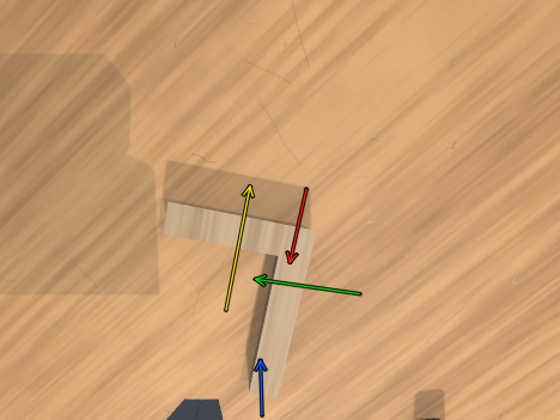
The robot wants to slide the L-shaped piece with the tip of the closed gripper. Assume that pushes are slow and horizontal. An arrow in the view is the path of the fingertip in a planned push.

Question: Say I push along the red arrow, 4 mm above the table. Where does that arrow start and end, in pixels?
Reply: From (306, 188) to (290, 262)

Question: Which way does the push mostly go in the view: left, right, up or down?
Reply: down

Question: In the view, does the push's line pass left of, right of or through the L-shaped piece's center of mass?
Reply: Right of it

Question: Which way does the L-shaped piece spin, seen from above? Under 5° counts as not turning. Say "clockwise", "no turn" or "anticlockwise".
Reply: clockwise
